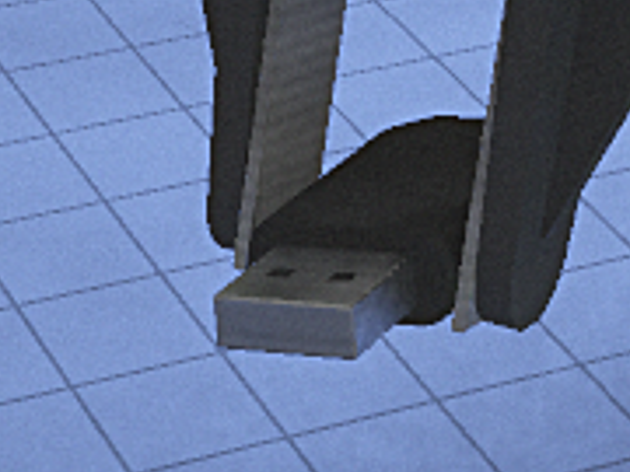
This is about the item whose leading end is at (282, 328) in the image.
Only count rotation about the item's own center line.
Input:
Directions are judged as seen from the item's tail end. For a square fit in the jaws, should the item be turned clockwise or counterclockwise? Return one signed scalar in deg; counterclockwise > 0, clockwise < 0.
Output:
11
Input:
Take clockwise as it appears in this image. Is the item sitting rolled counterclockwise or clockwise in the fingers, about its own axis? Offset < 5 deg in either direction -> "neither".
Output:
Counterclockwise
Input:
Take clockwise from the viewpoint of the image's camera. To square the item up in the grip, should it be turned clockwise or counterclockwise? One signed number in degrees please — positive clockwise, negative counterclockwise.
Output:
11
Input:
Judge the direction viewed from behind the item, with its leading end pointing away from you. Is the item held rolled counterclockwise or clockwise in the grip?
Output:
Clockwise
